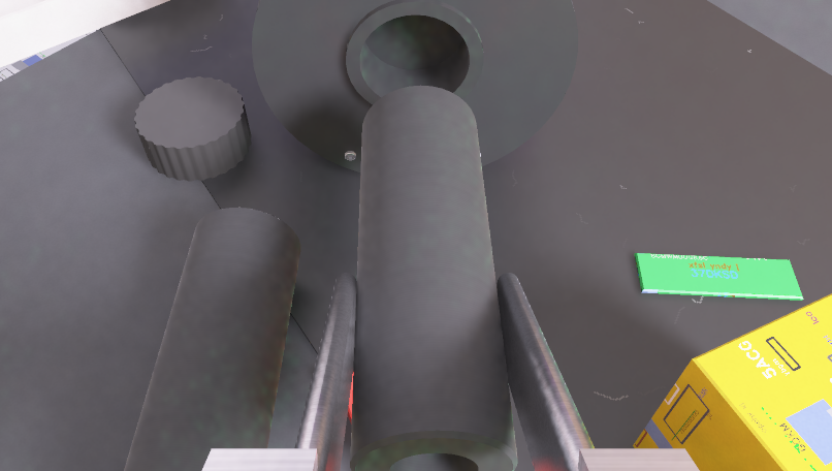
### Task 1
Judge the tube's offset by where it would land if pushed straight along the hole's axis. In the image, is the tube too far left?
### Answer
No

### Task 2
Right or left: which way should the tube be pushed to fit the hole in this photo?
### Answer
It should be pushed to the left.

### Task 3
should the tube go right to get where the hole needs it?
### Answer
no

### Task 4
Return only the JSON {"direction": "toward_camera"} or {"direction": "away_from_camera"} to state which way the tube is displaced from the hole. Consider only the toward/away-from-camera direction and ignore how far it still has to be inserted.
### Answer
{"direction": "away_from_camera"}

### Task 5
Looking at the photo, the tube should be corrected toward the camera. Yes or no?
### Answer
Yes
